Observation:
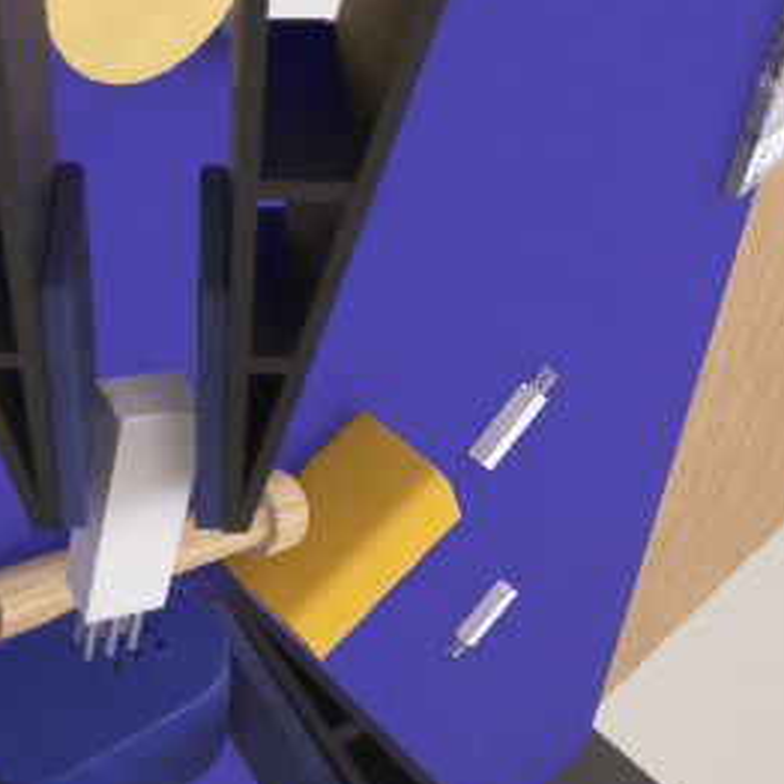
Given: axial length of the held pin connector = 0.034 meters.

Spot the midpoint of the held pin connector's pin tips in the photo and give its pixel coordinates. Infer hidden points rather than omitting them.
[104, 643]

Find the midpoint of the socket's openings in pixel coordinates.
[131, 646]

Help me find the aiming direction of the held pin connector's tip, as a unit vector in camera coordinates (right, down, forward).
[-0.19, 0.72, 0.67]

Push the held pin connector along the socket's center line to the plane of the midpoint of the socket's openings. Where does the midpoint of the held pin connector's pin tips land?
[105, 659]

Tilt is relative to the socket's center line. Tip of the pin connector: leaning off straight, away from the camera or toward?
Toward

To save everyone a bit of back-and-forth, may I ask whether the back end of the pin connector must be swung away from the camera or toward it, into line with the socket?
Toward

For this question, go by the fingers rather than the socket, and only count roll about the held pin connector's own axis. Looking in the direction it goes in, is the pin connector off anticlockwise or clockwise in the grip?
anticlockwise

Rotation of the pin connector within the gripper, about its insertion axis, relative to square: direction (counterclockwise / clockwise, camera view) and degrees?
counterclockwise, 25°

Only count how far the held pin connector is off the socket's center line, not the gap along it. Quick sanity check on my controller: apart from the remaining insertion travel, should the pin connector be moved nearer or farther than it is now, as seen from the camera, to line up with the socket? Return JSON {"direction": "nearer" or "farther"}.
{"direction": "farther"}

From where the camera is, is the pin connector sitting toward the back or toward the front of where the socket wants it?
front

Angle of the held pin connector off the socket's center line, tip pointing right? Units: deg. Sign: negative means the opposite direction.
-10

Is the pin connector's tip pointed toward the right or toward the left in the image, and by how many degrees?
Toward the left, 10°

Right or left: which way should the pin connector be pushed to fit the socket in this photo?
It should be pushed to the right.

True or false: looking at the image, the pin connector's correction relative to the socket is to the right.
True

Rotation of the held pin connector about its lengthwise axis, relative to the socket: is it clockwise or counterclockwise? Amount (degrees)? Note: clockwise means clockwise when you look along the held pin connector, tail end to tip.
10° clockwise

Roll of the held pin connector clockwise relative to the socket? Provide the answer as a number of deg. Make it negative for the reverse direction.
10
